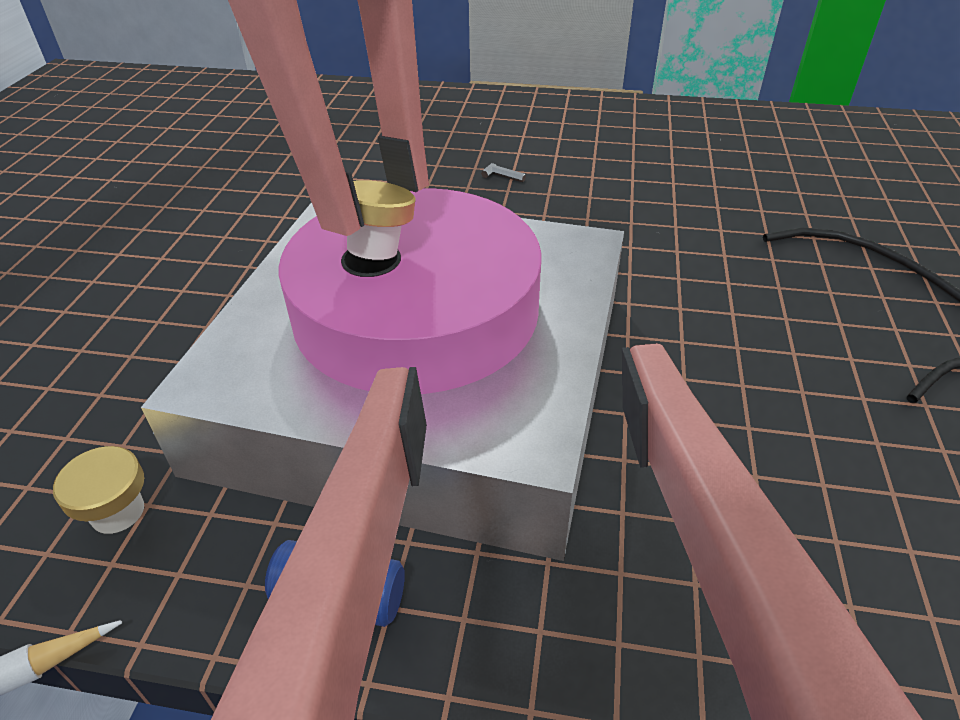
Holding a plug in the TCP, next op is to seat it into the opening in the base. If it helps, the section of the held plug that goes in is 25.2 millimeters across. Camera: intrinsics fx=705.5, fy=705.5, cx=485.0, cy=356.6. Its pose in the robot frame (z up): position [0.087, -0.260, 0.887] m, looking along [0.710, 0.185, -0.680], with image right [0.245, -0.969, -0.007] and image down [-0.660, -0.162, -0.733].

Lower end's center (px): (372, 249)
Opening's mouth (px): (371, 257)
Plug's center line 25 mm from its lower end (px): (376, 198)
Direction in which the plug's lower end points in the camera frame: [-0.16, 0.86, 0.48]
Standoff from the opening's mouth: 5.1 mm
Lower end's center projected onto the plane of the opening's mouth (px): (373, 258)

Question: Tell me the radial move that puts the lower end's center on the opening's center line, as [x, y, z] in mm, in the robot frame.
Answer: [0.6, 1.4, 0.0]

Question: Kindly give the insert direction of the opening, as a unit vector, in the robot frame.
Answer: [0.00, 0.00, -1.00]

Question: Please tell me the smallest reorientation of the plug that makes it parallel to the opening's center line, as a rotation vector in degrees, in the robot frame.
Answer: [-6, -15, 0]

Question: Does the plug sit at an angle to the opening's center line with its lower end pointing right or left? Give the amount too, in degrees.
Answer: Left, 12°

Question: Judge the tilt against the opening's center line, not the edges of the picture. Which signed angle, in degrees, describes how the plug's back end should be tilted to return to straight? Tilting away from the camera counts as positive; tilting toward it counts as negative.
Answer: -11°
